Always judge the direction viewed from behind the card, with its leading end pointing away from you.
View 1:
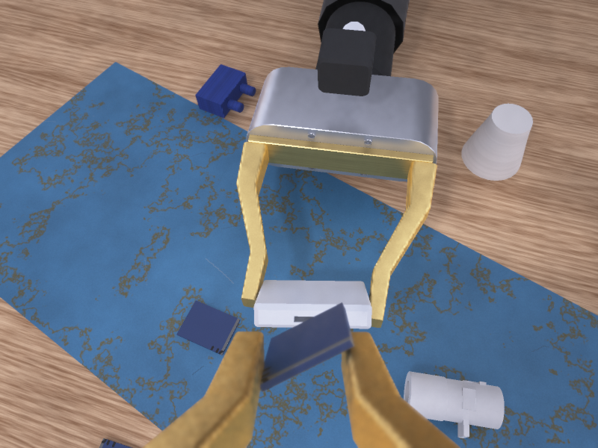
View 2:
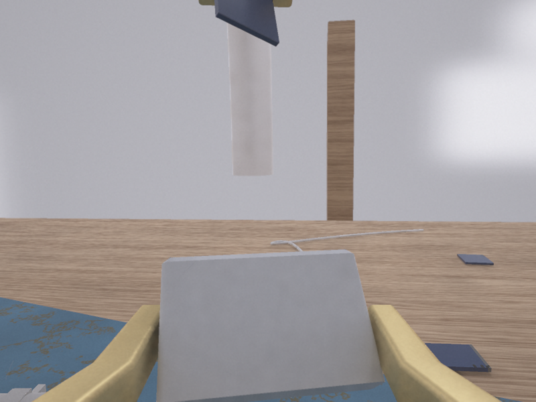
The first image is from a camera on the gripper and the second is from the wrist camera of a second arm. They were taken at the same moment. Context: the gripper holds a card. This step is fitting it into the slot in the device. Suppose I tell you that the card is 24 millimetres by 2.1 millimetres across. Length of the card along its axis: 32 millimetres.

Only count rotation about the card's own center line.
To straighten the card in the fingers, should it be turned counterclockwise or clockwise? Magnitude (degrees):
clockwise, 28 degrees
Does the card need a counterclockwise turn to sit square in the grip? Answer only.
no
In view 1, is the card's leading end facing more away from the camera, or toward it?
away
